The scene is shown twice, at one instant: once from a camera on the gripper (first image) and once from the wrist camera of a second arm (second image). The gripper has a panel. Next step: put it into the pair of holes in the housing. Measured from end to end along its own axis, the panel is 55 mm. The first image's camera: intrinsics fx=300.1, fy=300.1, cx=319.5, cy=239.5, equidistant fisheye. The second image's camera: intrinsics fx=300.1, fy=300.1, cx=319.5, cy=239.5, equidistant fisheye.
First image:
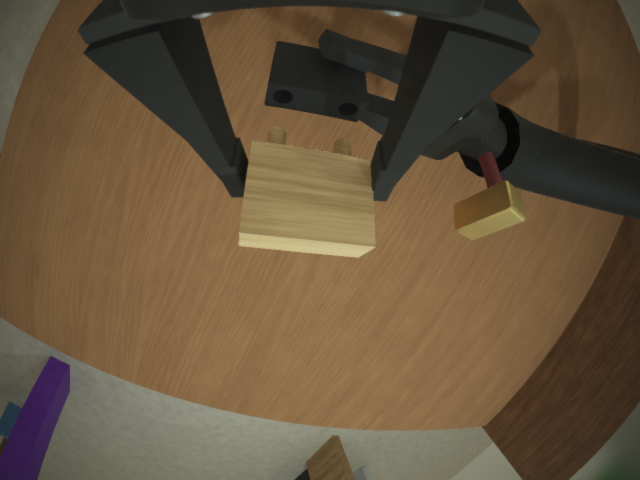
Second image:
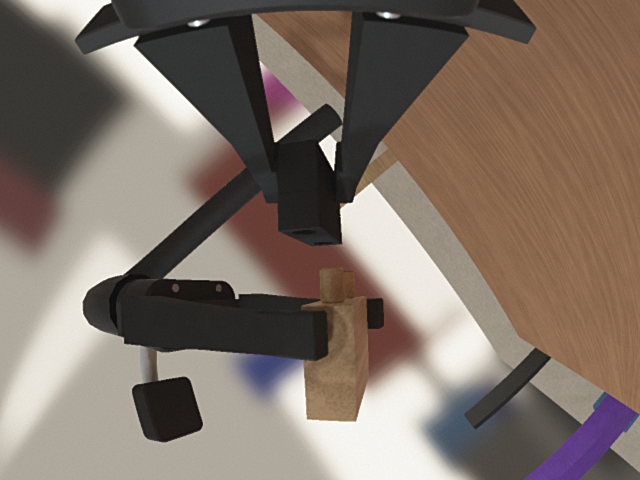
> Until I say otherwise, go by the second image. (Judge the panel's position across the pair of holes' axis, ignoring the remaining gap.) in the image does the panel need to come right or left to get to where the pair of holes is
left

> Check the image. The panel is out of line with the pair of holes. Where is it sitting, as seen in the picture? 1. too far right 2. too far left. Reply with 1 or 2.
1

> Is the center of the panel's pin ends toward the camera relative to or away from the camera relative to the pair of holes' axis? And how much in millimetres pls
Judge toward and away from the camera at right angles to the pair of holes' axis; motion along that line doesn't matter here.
2.4 mm toward

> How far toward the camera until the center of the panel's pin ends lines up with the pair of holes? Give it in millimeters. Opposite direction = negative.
-2.4

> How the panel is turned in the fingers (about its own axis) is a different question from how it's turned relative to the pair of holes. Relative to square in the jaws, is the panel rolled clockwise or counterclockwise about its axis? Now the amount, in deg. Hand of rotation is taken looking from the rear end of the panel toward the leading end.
15° clockwise
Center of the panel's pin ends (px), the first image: (310, 137)
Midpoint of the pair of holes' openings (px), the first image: (316, 102)
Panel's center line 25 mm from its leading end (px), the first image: (308, 181)
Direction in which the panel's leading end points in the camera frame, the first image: [0.02, -0.95, 0.30]
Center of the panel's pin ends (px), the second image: (338, 269)
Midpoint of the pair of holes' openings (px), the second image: (315, 238)
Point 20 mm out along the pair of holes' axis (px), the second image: (316, 284)
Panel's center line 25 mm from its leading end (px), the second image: (341, 328)
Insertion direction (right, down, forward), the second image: [-0.04, -0.99, 0.15]
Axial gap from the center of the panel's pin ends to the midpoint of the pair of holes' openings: 14.2 mm
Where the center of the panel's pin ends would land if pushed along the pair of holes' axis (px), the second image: (337, 236)
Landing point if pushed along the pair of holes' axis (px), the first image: (311, 115)

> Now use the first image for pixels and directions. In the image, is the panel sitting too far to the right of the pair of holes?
No

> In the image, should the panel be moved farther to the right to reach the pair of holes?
Yes
